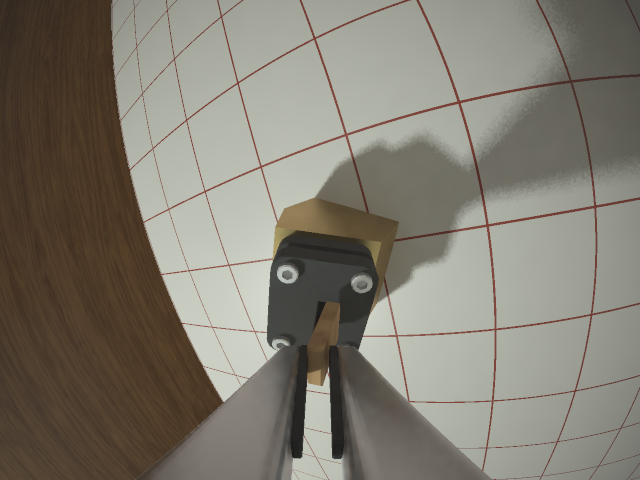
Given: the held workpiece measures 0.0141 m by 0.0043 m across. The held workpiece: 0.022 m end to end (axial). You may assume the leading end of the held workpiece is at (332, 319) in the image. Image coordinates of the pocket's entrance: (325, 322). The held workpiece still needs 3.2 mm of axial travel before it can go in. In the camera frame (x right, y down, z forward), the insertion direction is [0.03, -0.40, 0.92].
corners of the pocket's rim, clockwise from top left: (319, 302), (338, 304), (330, 340), (313, 338)
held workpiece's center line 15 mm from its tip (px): (321, 351)
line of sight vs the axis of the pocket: 40.0°
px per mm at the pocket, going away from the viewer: 2.3
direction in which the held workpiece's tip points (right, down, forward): [0.25, -0.36, 0.90]
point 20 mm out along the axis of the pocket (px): (324, 367)
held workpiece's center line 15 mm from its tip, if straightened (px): (333, 353)
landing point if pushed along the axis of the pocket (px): (332, 313)
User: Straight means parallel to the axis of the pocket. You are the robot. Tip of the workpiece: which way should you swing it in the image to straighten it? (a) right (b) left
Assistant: b
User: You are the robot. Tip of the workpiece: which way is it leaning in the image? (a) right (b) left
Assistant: a
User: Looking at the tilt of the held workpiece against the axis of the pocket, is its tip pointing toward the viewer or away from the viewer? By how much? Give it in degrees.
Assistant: 1.7° away
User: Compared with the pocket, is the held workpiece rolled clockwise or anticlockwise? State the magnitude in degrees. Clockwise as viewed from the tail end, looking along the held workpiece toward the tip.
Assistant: 7.4° anticlockwise
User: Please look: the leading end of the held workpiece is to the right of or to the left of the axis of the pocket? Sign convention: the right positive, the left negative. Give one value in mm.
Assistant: +2.5
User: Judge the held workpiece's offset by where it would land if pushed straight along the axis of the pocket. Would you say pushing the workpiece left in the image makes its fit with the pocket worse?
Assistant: No
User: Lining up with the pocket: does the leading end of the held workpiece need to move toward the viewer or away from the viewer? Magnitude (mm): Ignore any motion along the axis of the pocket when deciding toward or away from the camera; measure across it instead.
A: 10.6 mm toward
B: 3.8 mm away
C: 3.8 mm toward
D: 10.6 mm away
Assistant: B
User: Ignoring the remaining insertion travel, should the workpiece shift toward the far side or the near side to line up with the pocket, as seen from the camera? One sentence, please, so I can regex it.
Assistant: It should shift toward the far side.
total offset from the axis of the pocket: 4.6 mm
